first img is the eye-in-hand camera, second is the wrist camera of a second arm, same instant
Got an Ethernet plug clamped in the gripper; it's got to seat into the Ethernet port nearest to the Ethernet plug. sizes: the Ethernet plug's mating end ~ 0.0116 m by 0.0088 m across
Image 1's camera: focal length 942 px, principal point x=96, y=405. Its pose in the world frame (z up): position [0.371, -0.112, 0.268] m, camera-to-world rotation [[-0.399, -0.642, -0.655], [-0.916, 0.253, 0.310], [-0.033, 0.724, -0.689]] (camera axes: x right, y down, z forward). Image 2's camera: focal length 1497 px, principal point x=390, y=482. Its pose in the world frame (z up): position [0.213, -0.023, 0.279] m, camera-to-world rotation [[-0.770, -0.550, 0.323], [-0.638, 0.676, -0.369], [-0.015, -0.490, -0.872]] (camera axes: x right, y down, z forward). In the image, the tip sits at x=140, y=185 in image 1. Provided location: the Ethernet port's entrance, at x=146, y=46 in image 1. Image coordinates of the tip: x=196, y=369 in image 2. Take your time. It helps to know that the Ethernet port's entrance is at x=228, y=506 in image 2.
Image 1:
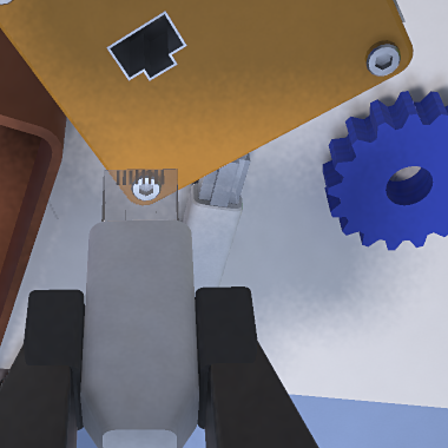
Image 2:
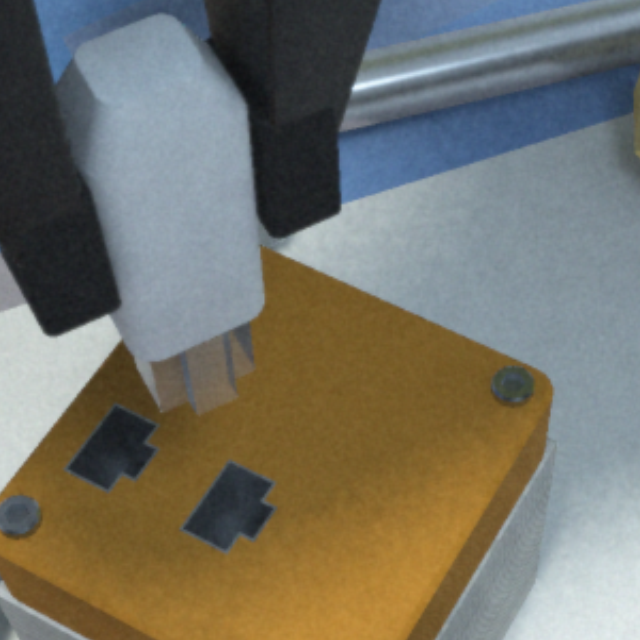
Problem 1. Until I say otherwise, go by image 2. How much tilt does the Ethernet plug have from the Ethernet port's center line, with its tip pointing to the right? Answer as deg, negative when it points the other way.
-1

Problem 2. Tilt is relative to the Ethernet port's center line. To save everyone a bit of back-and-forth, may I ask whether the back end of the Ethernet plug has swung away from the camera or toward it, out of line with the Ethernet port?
Toward

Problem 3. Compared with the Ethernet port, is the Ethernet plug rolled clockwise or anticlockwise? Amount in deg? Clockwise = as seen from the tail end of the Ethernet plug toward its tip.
31° clockwise

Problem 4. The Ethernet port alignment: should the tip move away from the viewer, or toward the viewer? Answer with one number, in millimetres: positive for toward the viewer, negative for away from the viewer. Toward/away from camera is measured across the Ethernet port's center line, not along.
-4.1

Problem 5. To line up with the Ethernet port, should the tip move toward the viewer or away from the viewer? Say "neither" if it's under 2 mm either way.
Away

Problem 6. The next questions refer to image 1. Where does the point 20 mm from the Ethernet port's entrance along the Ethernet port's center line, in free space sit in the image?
x=147, y=100

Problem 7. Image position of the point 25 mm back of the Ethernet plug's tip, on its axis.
x=140, y=295

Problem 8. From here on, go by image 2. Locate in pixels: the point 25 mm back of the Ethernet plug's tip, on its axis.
x=173, y=245

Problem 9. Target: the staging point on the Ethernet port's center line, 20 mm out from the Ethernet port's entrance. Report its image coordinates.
x=210, y=430

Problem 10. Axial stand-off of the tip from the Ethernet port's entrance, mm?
39.9 mm

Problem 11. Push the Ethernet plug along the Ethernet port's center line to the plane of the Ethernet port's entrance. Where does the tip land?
x=233, y=531

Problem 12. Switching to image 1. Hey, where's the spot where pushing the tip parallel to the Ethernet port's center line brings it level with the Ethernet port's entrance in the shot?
x=140, y=67

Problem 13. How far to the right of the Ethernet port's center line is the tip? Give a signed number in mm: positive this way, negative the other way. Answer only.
-1.1

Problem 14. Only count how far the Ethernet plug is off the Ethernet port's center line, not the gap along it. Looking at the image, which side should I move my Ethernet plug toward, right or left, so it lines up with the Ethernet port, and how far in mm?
Right, 1.1 mm
